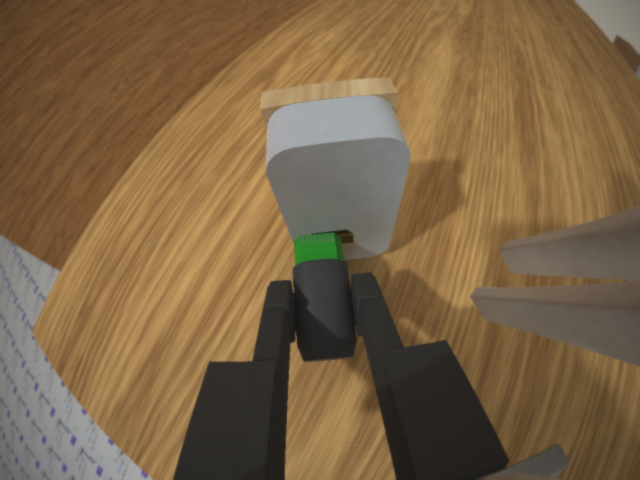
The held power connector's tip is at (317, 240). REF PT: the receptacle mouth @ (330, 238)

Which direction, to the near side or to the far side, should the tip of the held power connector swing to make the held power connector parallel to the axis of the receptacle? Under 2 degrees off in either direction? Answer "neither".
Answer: neither
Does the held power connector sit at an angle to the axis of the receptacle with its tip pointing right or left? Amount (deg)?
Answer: 0 degrees
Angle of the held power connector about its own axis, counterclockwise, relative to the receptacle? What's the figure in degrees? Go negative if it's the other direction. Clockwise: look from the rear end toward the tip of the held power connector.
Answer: -4
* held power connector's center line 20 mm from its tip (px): (321, 287)
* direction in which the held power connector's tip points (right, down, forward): [-0.08, -0.89, 0.44]
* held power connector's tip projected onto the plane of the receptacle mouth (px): (317, 239)
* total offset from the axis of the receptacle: 5 mm
